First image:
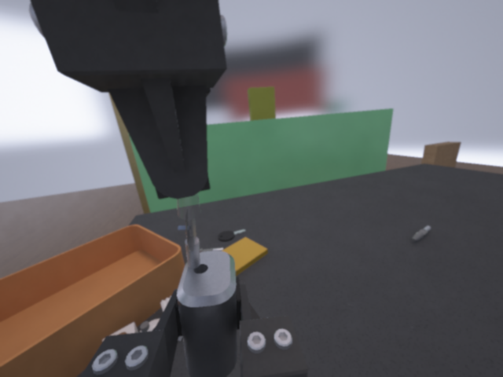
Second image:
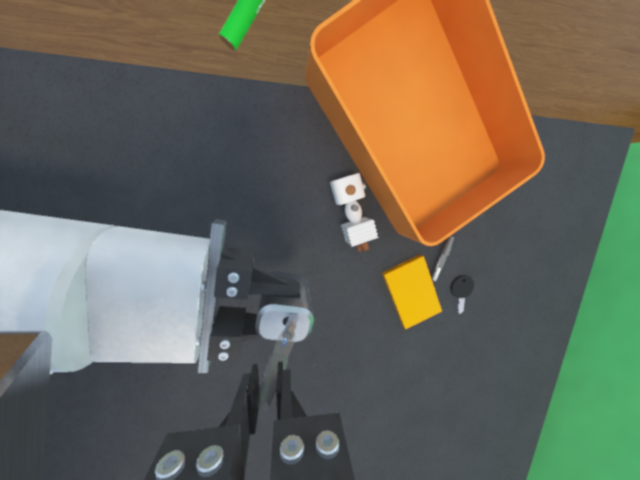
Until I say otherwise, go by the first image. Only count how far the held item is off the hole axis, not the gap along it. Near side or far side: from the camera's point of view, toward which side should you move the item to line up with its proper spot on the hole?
Near side
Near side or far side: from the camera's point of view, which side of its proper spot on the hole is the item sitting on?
Far side
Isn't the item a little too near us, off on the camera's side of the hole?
No
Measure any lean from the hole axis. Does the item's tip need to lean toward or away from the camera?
It needs to lean toward the camera.
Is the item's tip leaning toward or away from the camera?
It's leaning away from the camera.
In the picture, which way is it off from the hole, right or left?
left
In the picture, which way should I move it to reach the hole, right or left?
right
